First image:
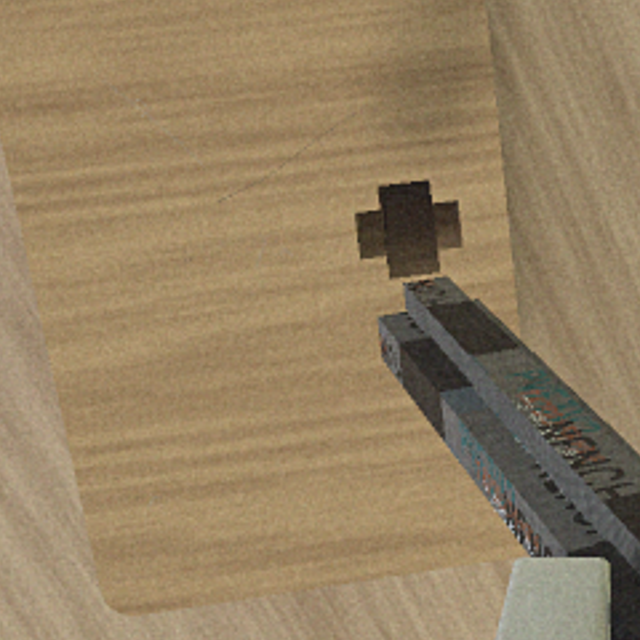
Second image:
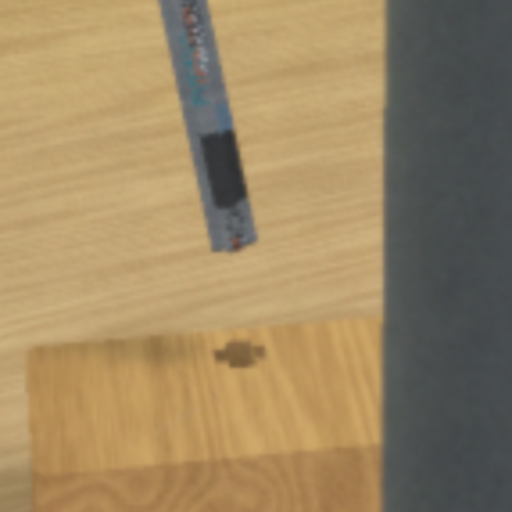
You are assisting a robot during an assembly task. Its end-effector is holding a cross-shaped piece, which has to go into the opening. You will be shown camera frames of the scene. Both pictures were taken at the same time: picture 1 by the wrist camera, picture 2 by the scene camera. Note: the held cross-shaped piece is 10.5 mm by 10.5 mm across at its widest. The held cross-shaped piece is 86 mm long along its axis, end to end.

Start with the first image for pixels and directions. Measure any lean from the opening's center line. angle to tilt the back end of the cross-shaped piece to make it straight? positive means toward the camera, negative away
-10°
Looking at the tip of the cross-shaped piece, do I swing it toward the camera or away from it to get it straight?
Toward
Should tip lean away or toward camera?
toward
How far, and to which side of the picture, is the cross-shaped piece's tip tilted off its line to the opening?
12° to the left
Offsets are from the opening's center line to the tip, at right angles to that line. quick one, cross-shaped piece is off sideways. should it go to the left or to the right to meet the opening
to the left
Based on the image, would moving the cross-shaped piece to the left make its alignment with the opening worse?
No
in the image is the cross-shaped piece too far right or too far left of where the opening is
too far right
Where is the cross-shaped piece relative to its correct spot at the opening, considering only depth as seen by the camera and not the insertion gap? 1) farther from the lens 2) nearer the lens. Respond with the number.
2
